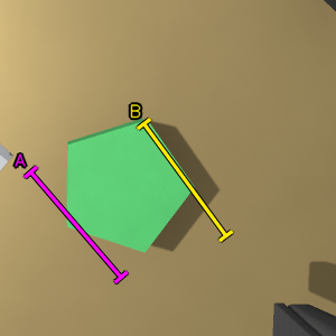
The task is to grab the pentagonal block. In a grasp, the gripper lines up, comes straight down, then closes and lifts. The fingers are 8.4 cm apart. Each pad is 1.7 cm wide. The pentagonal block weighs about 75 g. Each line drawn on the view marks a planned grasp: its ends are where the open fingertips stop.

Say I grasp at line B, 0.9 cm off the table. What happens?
A finger hits the pentagonal block on the way in.
